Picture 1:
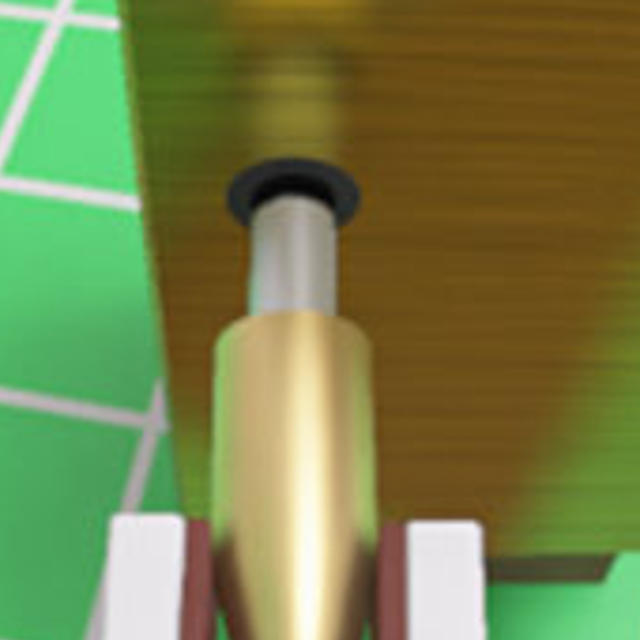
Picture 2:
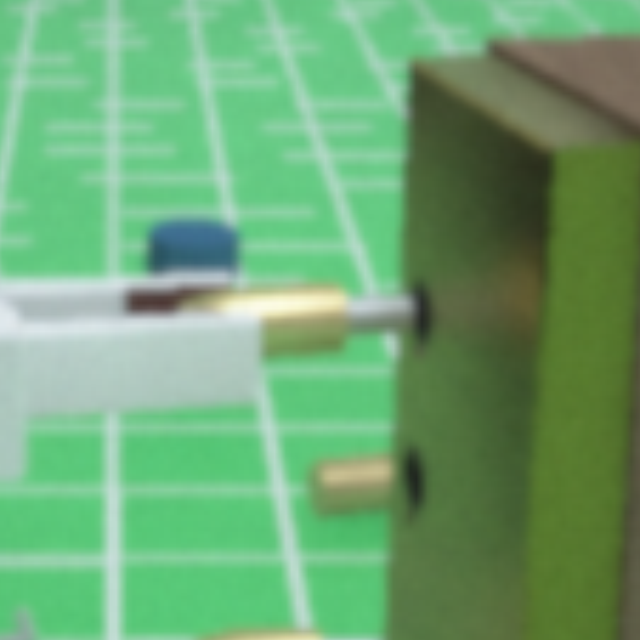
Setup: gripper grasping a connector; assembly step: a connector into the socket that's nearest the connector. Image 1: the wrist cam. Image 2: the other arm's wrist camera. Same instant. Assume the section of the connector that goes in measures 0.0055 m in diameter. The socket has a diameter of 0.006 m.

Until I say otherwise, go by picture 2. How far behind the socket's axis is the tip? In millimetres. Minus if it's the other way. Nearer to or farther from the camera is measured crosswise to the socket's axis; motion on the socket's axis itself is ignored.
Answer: 0.0
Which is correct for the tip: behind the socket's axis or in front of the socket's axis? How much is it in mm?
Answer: 0.0 mm
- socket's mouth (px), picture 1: (293, 199)
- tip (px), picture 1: (293, 214)
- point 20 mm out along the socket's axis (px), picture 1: (293, 459)
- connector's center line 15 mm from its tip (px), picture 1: (293, 406)
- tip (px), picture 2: (412, 312)
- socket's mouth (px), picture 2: (421, 312)
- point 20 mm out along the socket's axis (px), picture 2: (284, 321)
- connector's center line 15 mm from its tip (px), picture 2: (309, 319)
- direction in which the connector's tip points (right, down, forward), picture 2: [0.96, -0.01, 0.29]
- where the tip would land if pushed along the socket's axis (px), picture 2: (421, 312)
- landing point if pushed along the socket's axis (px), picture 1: (293, 198)
